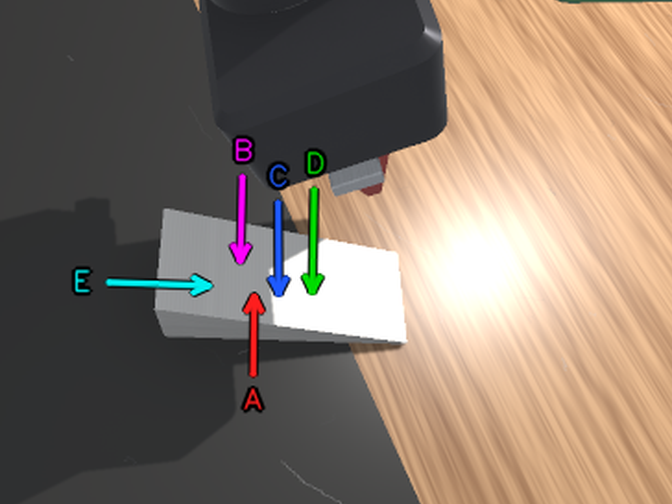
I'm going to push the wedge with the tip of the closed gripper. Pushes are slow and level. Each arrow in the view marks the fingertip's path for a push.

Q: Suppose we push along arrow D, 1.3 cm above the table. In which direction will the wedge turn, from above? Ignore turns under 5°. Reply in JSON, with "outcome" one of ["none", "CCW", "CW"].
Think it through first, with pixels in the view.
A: The push goes from [314, 189] to [312, 291].
In the view, it goes mostly down.
The center of mass is at [252, 283].
The push's line passes right of the center of mass.
Pushing down, right of the center of mass, turns it clockwise.
Answer: {"outcome": "CW"}
